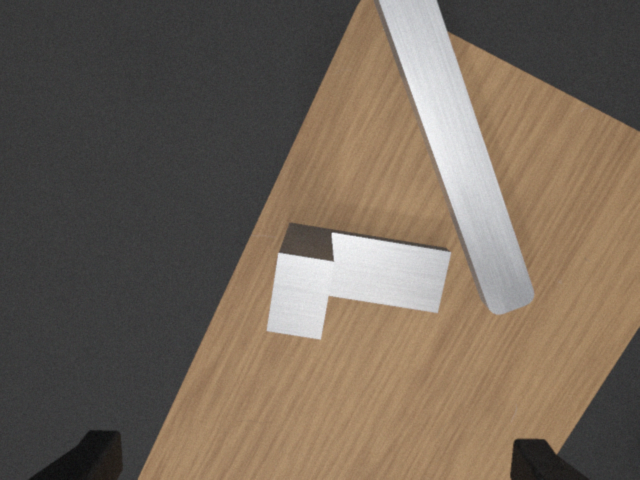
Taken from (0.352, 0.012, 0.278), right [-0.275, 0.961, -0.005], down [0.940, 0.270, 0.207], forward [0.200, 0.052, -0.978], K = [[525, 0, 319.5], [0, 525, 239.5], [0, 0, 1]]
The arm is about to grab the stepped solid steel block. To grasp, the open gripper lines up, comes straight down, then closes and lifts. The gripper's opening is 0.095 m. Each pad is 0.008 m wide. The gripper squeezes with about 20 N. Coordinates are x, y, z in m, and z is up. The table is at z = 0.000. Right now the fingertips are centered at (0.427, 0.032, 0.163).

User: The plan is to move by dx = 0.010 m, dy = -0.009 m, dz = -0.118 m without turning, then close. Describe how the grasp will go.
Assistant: It's held firmly, and lifts cleanly.
